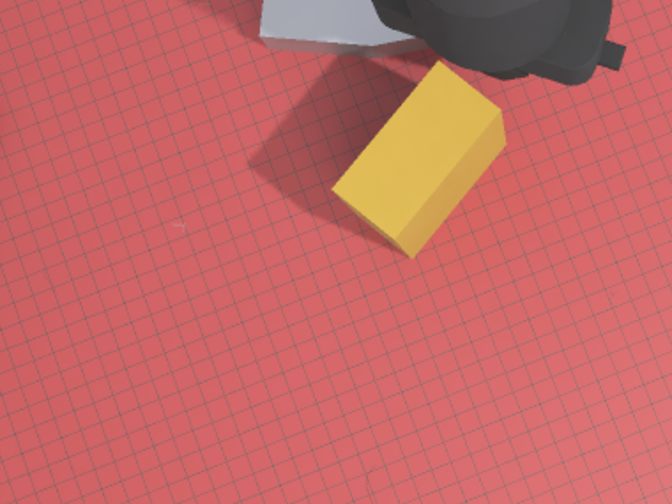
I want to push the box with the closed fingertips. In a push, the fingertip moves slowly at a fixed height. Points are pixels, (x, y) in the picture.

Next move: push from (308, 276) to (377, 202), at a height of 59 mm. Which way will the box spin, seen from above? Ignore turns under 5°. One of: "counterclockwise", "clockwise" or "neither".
neither
